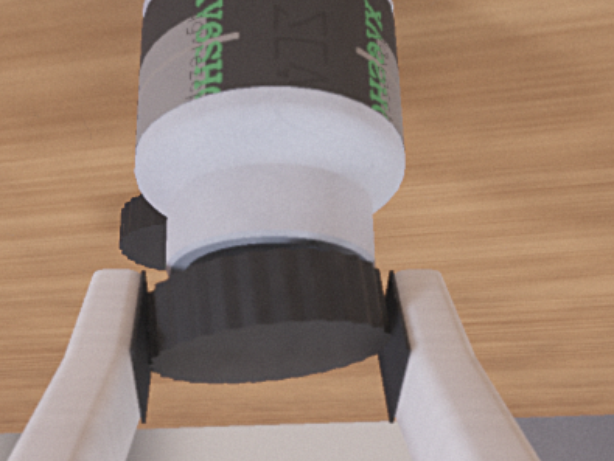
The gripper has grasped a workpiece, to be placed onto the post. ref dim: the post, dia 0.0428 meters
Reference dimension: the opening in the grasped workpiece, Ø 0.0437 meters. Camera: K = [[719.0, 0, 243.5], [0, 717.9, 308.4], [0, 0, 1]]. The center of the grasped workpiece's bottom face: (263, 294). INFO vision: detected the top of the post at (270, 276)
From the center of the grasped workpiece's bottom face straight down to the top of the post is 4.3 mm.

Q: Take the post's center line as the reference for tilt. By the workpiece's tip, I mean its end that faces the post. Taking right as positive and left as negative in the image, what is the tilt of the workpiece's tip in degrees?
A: -6.0°
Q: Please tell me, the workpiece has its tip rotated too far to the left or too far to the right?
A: Too far to the left.
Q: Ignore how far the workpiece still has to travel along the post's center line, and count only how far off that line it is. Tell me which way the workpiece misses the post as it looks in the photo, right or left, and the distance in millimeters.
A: Left, 1.5 millimeters
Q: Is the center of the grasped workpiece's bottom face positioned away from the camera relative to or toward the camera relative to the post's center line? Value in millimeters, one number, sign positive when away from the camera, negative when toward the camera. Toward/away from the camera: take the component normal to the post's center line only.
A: -1.0
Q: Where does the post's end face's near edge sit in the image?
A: (270, 236)
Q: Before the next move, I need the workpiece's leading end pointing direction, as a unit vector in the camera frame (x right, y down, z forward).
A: [-0.10, -0.95, 0.30]
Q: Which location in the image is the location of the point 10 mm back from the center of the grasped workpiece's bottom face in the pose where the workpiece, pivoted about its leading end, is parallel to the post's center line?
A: (263, 342)
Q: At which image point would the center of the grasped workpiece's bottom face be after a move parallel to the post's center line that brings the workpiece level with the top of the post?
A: (262, 274)
